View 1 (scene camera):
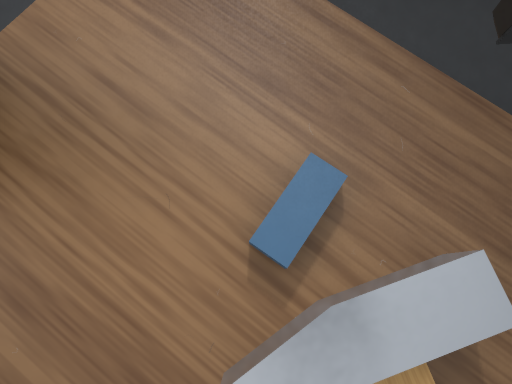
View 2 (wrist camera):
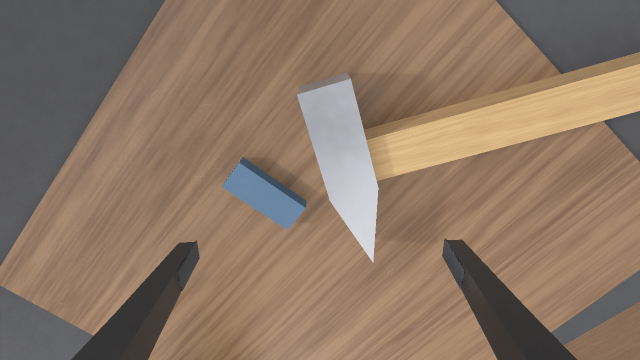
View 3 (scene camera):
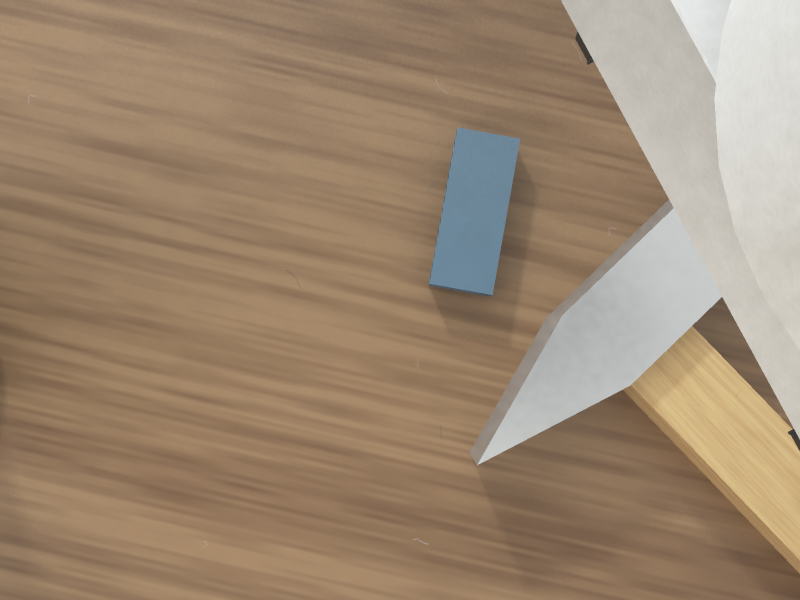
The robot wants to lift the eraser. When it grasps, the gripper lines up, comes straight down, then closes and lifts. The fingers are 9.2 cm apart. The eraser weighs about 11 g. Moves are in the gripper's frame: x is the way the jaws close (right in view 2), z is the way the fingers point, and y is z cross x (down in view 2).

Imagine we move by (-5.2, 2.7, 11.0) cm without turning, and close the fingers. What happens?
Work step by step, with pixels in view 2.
Open fingertips: (177, 195) and (312, 193)
Their height above the table: 0.6 cm
Way in: clear.
The fingers overlap it by 0.6 cm from their tips.
Width at the pads: 3.3 cm
Once gripped, the pads press on it about 10° from head-on.
Weight: about 11 g
Center of mass: (265, 194), 0.1 cm horizontally from the middle of where it's gripped
The pads can hold that.
Answer: It's held firmly, and lifts cleanly.

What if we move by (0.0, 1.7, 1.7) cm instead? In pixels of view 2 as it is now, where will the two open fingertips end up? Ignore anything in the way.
(215, 261) and (425, 259)

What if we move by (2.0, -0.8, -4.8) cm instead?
(218, 328) and (591, 324)

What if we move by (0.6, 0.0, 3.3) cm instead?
(232, 209) and (432, 207)

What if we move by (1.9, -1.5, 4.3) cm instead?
(261, 169) and (457, 168)
